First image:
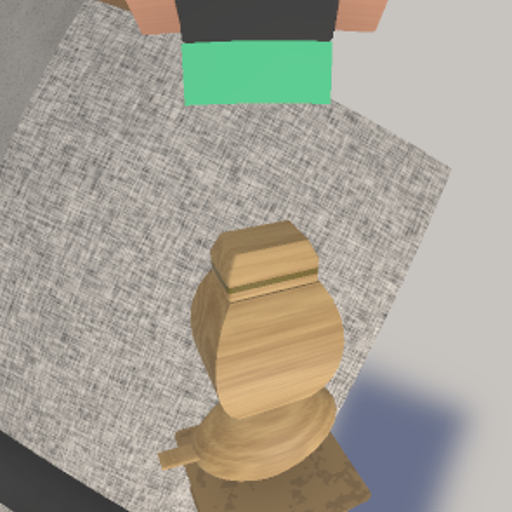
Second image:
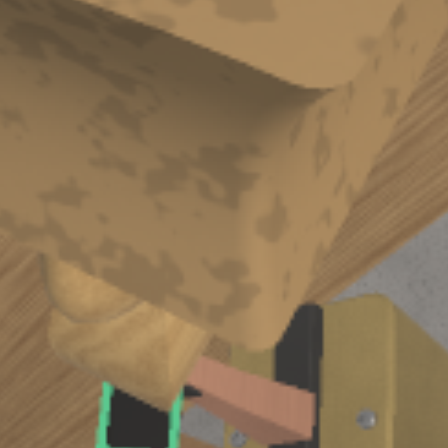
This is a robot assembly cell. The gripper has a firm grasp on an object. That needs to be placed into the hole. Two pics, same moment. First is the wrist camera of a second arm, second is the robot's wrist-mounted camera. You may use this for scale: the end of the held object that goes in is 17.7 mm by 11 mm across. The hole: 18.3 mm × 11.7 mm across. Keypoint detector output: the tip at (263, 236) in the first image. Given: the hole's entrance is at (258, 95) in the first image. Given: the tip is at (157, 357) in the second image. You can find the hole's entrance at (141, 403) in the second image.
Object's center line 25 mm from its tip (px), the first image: (265, 341)
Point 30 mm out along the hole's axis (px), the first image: (261, 252)
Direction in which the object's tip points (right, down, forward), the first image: [0.00, -0.83, -0.56]
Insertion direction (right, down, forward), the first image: [0.00, -0.83, -0.56]
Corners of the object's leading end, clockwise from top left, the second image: (154, 312), (200, 335), (160, 404), (113, 381)
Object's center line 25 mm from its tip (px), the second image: (156, 289)
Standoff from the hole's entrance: 24.7 mm
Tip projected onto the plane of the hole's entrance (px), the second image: (157, 407)
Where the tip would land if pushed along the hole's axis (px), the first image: (261, 98)

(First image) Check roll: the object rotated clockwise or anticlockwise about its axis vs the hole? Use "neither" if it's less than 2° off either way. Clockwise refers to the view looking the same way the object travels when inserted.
Clockwise

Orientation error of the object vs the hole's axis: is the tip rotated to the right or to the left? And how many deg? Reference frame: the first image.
0.0°

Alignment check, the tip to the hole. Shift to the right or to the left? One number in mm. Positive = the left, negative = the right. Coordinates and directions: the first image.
0.5

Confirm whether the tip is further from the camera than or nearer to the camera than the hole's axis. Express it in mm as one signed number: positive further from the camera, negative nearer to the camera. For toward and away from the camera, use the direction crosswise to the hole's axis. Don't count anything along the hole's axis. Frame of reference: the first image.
-3.2

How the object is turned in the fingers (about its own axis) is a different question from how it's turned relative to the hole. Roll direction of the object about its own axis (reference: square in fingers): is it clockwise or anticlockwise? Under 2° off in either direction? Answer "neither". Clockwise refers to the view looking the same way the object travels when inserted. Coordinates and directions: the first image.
Clockwise

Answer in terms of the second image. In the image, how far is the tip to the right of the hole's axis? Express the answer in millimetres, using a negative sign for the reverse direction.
3.1

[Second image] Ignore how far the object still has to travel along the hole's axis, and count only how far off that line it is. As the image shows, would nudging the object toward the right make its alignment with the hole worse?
Yes
